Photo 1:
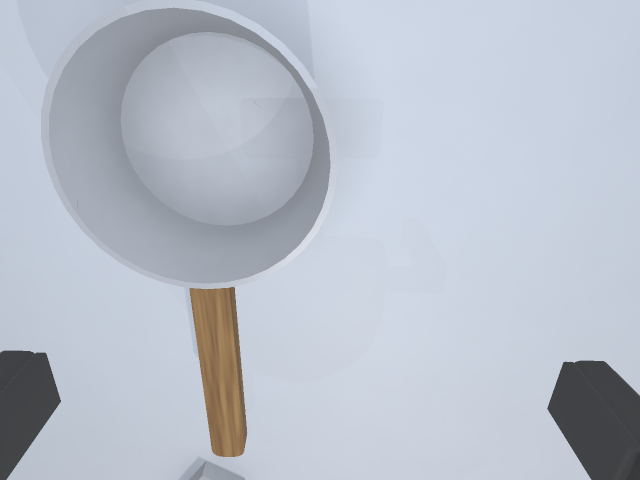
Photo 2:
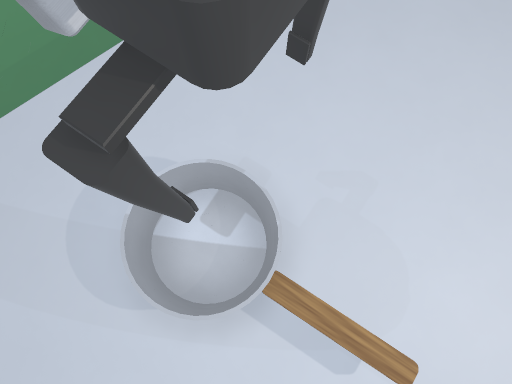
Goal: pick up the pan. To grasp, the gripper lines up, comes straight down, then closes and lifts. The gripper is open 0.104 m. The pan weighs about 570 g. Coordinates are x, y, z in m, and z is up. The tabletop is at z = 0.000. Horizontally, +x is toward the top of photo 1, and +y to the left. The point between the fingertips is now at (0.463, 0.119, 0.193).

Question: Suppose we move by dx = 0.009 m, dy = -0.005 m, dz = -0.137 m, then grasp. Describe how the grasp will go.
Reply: It swings in the fingers, since they grip too far from its center of mass.

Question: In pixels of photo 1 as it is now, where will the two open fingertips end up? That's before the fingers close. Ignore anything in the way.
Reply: (215, 161) and (427, 167)
